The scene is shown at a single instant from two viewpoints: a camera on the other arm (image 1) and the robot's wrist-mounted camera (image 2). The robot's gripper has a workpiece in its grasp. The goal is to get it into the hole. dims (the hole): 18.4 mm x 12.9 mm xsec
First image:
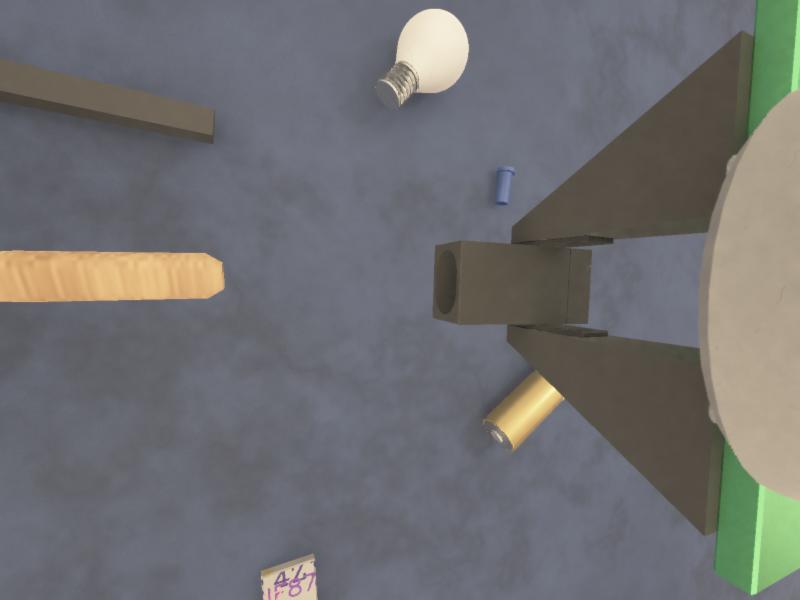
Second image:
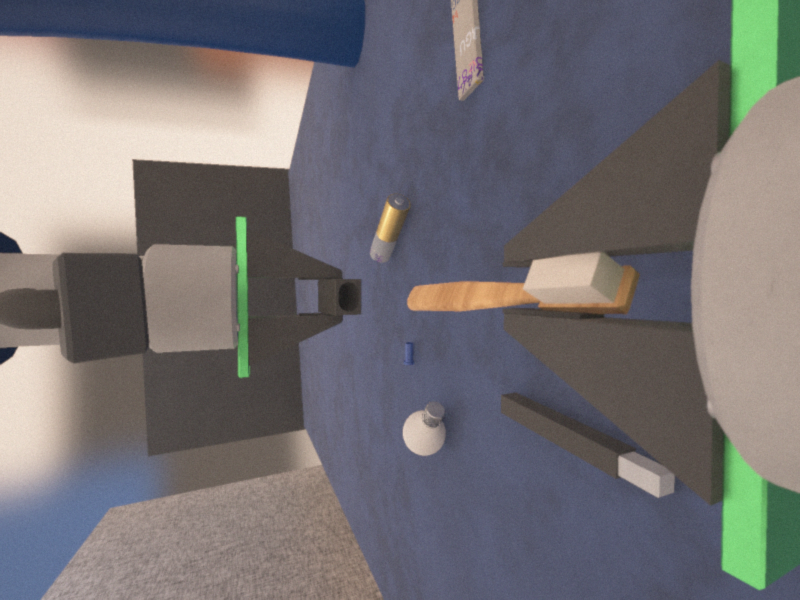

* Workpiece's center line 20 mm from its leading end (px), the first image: [135, 276]
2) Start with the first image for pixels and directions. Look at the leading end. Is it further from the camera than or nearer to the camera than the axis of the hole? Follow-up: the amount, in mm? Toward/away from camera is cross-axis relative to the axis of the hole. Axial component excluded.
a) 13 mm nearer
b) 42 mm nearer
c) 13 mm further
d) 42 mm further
c
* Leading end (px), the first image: [223, 276]
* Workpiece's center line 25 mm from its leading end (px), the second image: [438, 297]
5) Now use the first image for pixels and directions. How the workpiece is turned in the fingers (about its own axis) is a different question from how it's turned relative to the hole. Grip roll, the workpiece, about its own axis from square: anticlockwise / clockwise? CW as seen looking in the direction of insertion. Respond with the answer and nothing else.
Clockwise
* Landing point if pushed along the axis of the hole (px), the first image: [426, 282]
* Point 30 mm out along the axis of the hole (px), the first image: [341, 278]
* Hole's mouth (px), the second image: [348, 297]
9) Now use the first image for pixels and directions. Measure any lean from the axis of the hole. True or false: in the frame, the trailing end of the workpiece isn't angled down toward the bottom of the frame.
False
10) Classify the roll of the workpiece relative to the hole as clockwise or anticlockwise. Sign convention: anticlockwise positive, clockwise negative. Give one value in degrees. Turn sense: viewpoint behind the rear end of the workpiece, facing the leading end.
-27
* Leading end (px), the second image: [412, 298]
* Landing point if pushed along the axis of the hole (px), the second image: [369, 296]
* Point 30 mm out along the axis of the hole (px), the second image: [365, 297]
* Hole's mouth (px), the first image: [445, 282]
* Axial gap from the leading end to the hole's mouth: 59 mm
